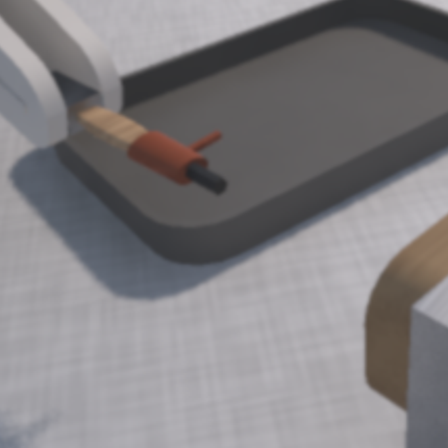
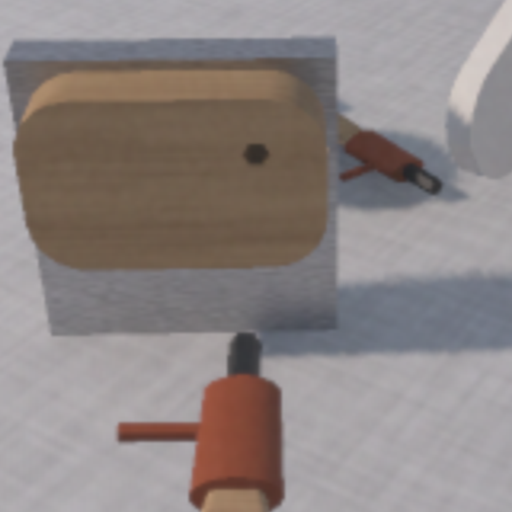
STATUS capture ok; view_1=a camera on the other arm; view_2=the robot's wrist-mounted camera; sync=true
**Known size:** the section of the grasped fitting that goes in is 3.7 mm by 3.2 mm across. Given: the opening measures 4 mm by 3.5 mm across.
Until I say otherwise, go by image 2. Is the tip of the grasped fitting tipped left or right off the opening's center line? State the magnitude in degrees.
0 deg
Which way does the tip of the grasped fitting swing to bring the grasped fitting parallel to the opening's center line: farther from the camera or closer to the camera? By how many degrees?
0 deg
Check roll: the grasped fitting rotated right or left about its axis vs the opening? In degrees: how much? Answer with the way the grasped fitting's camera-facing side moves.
Can't tell exactly from this view: probably between 5 deg left and 24 deg right. I'd look again from closer, or from another side.
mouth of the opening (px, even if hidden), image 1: (407, 287)
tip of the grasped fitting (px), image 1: (221, 186)
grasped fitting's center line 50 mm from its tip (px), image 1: (76, 108)
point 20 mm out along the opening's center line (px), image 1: (312, 236)
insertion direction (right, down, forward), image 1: [0.70, 0.42, -0.58]
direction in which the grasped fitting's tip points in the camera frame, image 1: [0.70, 0.42, -0.58]
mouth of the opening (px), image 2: (256, 154)
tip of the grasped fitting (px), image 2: (245, 342)
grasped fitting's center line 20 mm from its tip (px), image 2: (238, 469)
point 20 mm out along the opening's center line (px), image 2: (251, 229)
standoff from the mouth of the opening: 43.6 mm
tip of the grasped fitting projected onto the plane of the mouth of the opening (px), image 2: (256, 154)
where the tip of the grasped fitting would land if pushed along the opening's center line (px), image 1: (407, 288)
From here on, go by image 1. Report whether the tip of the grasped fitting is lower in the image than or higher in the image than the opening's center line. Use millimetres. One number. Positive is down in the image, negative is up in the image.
0.1
